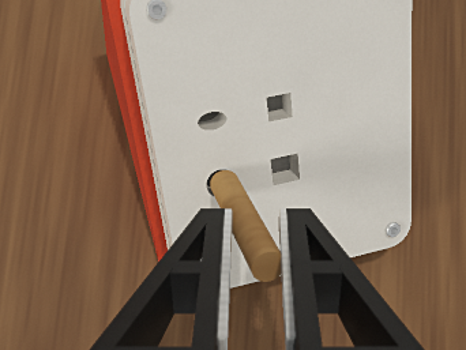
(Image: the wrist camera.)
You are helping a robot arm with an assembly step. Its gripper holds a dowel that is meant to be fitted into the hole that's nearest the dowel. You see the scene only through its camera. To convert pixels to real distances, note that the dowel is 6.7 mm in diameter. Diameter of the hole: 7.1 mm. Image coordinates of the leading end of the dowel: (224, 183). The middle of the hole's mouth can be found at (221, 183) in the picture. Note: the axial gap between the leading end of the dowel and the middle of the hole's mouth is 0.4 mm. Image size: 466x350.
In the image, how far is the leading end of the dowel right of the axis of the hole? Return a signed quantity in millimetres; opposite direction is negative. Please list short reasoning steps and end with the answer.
Tip at (224, 183), hole at (221, 183)
Gap along the axis ≈ 0.4 mm
Pushed straight in, it lands at (223, 182)
Its miss has a component of 2.6 px right
Scale that way ≈ 4.22 px/mm
Offset = 2.6 / 4.22 = 0.6 mm
=> 0.6
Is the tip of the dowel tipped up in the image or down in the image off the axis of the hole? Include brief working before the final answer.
Tip at (224, 183)
30 mm back along its center line: (260, 251)
If it were straight, that would be at (263, 240)
The difference has a component of 10.8 px down in the image
At about 4.56 px/mm, that's 10.8 / 4.56 = 2.4 mm
Its tail end leans asin(2.4 / 30) = 5° that way, so its tip points up in the image
=> Up
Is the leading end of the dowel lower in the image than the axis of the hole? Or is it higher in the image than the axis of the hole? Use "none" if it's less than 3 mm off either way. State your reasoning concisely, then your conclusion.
Tip at (224, 183), hole at (221, 183)
Gap along the axis ≈ 0.4 mm
Pushed straight in, it lands at (223, 182)
Its miss has a component of 0.9 px up in the image
Scale that way ≈ 4.0 px/mm
Offset = 0.9 / 4.0 = 0.2 mm
=> none
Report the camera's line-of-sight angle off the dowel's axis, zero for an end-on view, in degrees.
30 deg
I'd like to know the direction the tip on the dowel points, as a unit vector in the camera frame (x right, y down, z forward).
[-0.27, -0.50, 0.82]
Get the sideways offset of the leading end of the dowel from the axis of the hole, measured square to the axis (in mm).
0.7 mm
